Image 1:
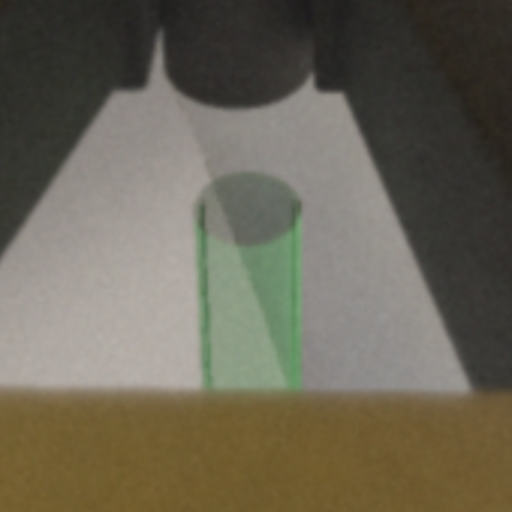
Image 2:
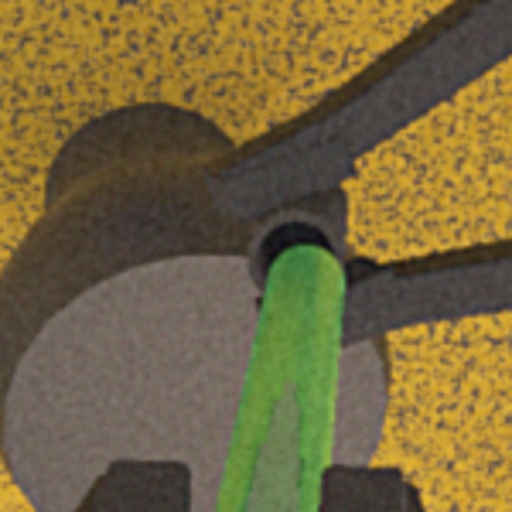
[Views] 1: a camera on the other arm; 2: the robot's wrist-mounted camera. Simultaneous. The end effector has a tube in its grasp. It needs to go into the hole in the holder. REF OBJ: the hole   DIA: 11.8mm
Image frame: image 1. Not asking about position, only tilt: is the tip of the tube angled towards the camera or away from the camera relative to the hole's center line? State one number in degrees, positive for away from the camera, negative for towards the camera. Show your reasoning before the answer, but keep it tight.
Tip at (247, 208)
20 mm back along its center line: (250, 343)
If it were straight, that would be at (250, 343)
The difference has a component of 0.0 px away from the camera
At about 6.94 px/mm, that's 0.0 / 6.94 = 0.0 mm
Its rear end leans asin(0.0 / 20) = 0° that way
Final answer: 0

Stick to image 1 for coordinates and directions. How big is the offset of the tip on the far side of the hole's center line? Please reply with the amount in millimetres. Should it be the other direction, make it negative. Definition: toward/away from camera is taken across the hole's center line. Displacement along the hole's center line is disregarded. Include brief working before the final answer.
Tip at (247, 208), hole at (238, 60)
Gap along the axis ≈ 17.9 mm
Pushed straight in, it lands at (244, 73)
Its miss has a component of 13.6 px towards the camera
Scale that way ≈ 6.55 px/mm
Offset = 13.6 / 6.55 = 2.1 mm
Final answer: -2.1
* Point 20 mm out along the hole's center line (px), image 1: (242, 209)
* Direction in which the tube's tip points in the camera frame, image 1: [0.01, -0.81, -0.59]
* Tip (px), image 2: (306, 283)
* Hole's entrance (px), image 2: (296, 259)
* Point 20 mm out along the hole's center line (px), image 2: (291, 287)
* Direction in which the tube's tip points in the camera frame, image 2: [0.01, -0.37, 0.93]
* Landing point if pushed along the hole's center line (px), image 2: (310, 259)
